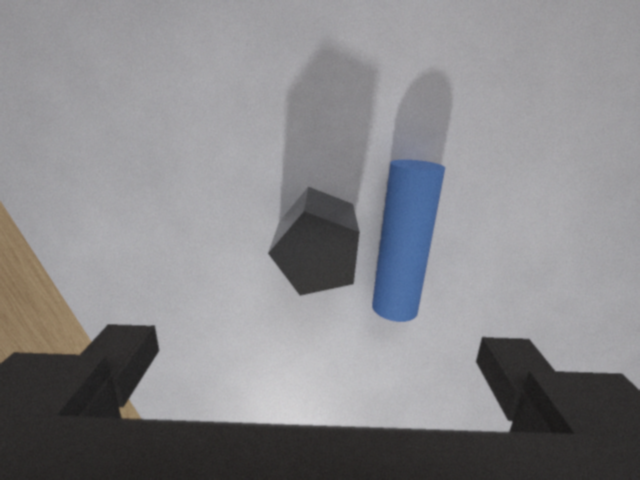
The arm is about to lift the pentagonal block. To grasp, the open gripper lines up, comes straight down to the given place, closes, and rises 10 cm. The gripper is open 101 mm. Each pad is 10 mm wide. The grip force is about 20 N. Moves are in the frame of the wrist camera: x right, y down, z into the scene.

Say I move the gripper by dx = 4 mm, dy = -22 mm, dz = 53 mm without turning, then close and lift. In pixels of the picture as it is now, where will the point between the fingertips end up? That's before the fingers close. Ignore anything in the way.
(327, 262)

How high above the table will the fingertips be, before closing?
47 mm

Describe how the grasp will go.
The fingers miss it, and close on air.

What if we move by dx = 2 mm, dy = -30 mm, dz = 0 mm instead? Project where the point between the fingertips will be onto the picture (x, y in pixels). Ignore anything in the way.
(323, 249)

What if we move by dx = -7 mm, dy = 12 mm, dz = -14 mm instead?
(291, 401)

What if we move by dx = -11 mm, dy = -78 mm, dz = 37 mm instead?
(292, 132)

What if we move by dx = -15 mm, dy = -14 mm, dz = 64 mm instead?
(288, 277)

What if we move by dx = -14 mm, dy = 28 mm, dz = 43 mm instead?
(285, 379)

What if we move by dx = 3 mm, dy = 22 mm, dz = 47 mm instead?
(325, 363)

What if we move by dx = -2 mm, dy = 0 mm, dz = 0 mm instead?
(311, 343)

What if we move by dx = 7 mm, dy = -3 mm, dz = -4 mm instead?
(341, 336)
